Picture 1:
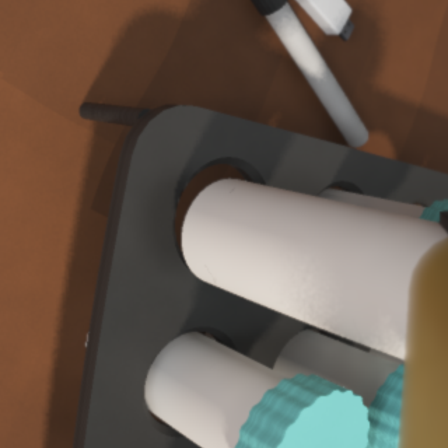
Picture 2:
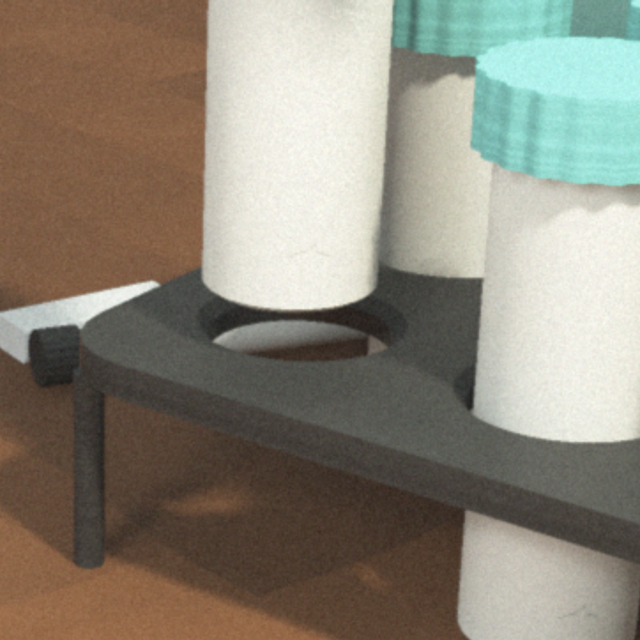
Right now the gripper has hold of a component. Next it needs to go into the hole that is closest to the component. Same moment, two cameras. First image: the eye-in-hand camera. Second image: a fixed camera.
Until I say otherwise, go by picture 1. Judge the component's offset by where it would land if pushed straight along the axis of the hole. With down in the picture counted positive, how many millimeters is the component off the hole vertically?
3.0 mm
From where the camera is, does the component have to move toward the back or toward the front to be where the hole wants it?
back
